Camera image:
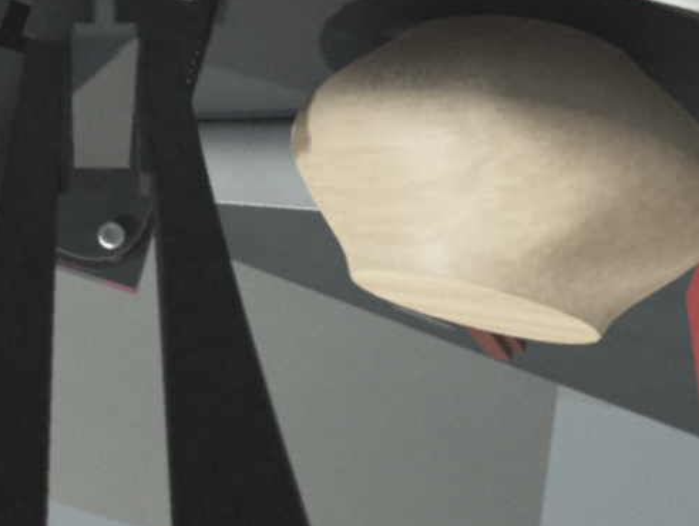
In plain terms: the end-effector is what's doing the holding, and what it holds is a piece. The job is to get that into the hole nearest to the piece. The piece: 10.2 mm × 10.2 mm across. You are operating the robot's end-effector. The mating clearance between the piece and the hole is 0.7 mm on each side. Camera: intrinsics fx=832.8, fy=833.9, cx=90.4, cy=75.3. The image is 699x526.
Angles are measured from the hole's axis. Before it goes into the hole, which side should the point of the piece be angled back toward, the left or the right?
It should be angled back toward the right.
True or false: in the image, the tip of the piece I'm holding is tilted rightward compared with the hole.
False
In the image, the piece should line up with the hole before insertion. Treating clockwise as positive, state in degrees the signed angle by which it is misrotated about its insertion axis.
-18.4°
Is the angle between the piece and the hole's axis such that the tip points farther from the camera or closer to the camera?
Closer
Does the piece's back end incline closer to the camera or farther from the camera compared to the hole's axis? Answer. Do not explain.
Farther
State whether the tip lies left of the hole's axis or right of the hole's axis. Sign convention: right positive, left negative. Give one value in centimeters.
0.38
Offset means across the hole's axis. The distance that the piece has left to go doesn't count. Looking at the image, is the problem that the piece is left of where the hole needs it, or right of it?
It's right of it.
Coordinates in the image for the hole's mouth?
[83, 157]
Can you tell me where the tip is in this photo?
[101, 145]
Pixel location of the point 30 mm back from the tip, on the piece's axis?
[103, 44]
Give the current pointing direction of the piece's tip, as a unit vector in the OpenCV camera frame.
[0.00, 0.61, 0.79]
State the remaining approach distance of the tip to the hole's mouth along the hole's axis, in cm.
0.57 cm
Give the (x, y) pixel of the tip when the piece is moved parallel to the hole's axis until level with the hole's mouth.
[102, 153]
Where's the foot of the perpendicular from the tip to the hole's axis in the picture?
[81, 149]
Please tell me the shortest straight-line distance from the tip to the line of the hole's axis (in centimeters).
0.38 cm
